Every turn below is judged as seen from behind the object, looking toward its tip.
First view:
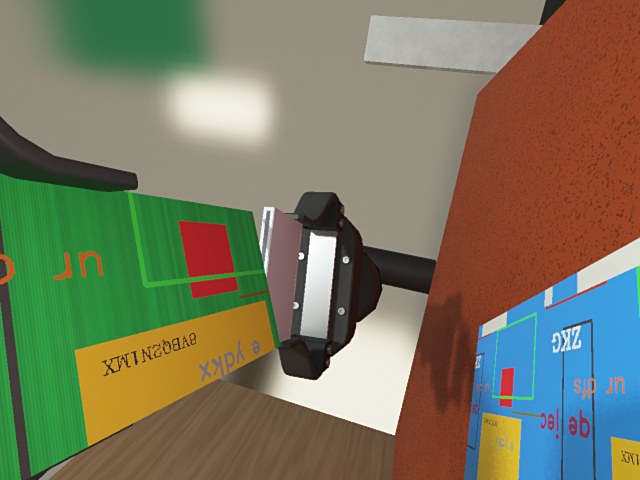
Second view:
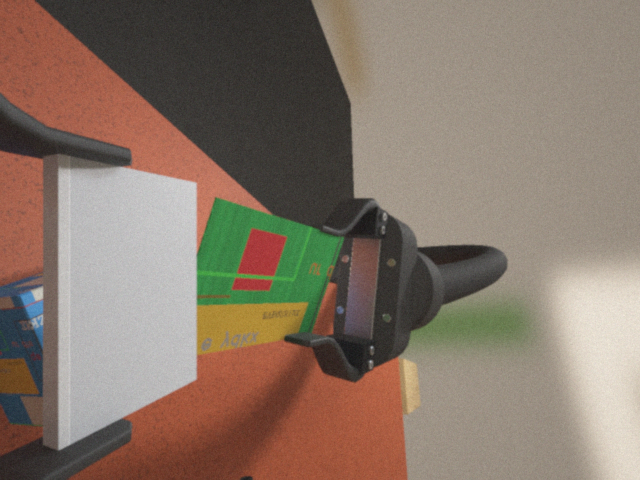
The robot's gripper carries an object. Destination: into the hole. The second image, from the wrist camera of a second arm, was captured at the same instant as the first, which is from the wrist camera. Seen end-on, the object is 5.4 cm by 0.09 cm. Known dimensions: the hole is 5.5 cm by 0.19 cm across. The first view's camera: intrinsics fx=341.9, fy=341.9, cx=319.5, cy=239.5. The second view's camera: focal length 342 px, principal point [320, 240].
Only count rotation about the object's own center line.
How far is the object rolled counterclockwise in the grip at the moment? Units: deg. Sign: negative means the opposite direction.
15
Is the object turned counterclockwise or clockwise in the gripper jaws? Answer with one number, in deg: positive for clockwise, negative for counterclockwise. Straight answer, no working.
-15
